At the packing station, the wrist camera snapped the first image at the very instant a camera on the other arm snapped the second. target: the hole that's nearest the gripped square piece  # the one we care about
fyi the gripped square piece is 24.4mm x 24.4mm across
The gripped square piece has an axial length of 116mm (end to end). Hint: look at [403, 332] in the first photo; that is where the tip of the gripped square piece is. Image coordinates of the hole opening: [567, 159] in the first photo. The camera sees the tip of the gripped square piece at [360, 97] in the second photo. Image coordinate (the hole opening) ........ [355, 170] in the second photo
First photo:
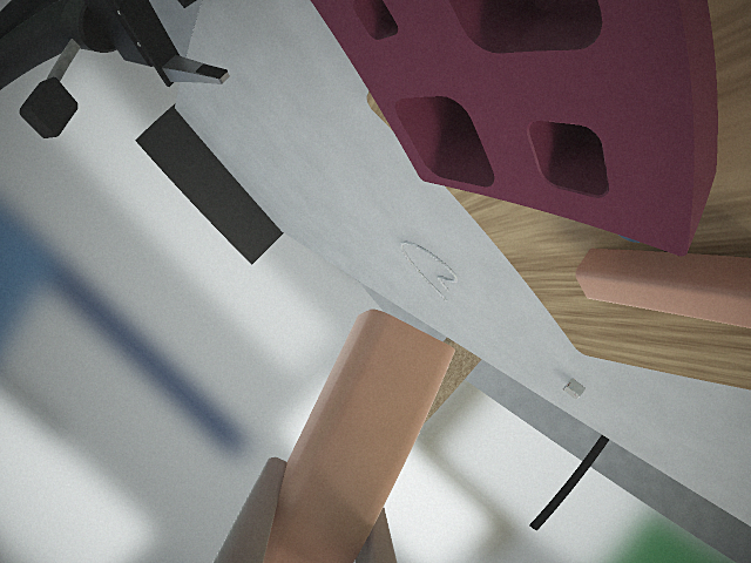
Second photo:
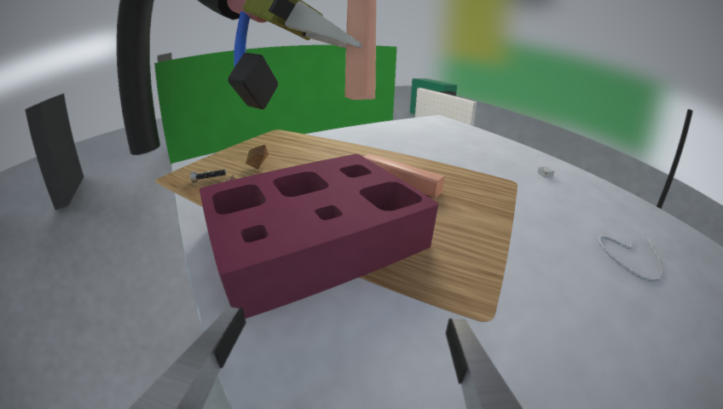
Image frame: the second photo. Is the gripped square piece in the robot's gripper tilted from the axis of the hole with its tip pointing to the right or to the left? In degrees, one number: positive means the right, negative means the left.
0
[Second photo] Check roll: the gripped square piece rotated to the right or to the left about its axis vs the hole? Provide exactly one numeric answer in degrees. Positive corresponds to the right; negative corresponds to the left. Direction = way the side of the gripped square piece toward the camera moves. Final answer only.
35
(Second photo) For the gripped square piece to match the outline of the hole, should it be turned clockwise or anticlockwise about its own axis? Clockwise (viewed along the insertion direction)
clockwise
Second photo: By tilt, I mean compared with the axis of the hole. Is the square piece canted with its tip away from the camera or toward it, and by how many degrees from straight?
Tip toward the camera, 19°
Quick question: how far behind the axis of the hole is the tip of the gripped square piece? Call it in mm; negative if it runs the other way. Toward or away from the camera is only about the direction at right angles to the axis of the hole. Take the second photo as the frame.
-3.7
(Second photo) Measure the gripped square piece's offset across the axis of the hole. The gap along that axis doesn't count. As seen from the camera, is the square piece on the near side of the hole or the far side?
near
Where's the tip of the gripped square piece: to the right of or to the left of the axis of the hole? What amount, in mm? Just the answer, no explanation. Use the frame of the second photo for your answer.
3.0 mm right
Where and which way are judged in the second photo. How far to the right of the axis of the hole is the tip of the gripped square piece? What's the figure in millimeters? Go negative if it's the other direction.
3.0
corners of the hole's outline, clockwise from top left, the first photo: [523, 120], [597, 128], [609, 200], [543, 183]
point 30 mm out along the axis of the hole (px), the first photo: [522, 215]
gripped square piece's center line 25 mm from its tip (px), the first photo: [364, 417]
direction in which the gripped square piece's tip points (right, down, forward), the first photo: [0.42, -0.87, 0.27]
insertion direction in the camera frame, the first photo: [0.68, -0.71, 0.17]
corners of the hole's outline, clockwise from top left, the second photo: [337, 168], [359, 163], [373, 172], [350, 178]
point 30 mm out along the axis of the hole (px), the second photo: [356, 143]
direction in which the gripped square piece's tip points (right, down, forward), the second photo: [-0.02, 0.98, 0.19]
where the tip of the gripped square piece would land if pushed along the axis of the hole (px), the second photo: [358, 172]
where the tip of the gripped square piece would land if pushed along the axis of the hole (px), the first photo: [556, 158]
